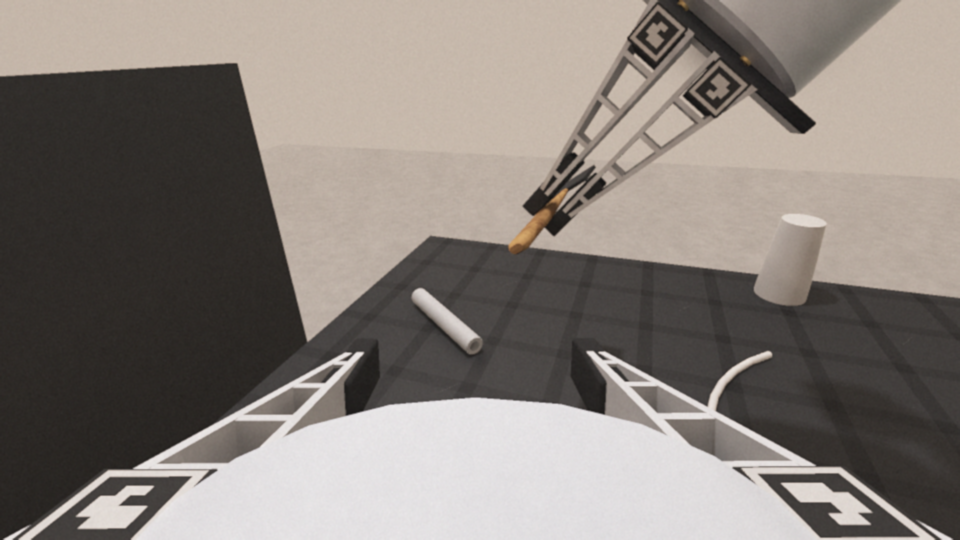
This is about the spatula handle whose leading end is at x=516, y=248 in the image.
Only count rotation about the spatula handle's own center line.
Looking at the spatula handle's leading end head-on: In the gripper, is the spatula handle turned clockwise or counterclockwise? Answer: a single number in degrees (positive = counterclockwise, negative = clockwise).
-15

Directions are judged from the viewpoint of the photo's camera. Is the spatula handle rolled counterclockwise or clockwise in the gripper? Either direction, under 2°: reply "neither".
Clockwise
